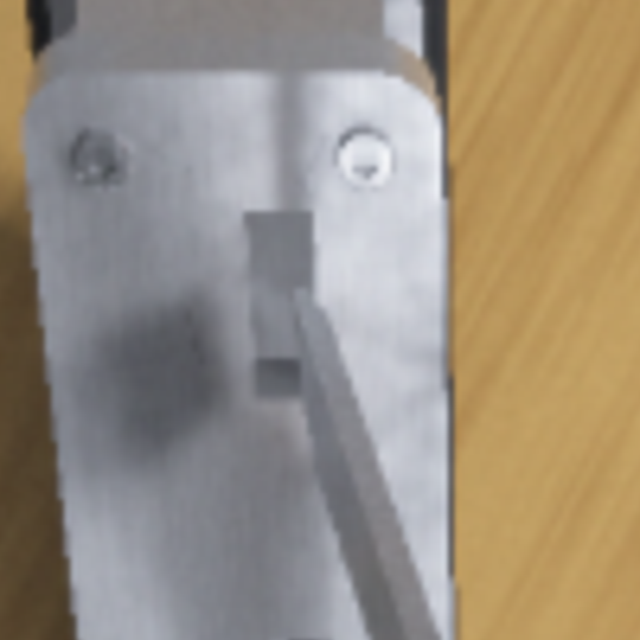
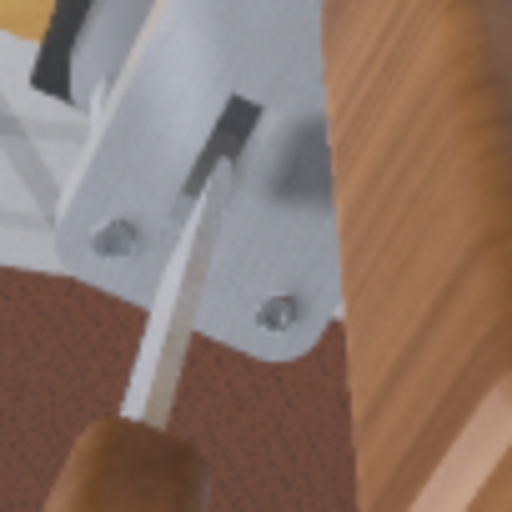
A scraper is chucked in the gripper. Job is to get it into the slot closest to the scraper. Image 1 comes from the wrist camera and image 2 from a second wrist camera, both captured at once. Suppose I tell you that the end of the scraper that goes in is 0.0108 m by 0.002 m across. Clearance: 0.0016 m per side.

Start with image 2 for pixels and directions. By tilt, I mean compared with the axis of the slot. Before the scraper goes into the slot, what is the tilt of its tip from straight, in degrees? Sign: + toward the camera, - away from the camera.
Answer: -3°
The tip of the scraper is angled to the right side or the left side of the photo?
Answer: It is angled to the right side.
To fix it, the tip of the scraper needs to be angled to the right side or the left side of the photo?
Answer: It needs to be angled to the left side.
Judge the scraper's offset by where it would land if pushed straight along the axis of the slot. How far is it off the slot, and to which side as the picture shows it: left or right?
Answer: 1 mm to the left
